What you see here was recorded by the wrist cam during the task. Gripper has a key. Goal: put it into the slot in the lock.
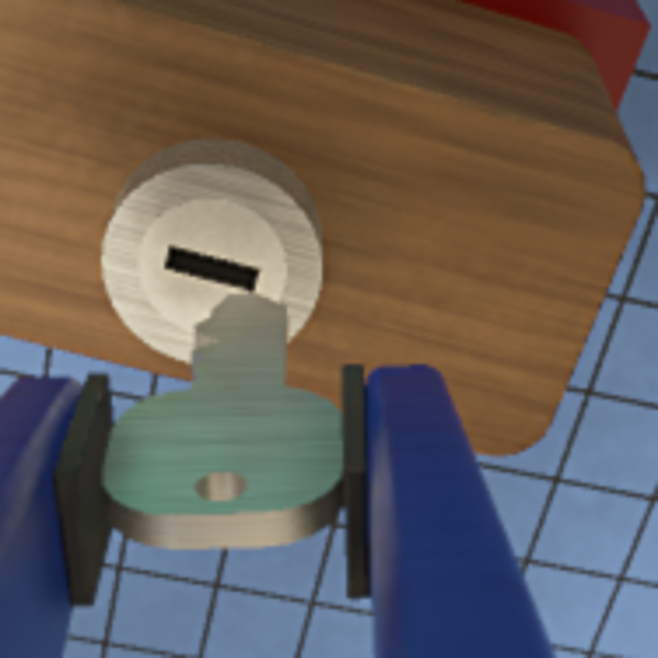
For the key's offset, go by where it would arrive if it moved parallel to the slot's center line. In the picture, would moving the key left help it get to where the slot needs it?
Yes
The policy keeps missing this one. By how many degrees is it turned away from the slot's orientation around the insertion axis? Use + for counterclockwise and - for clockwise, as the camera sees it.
18°
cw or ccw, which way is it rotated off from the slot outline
ccw
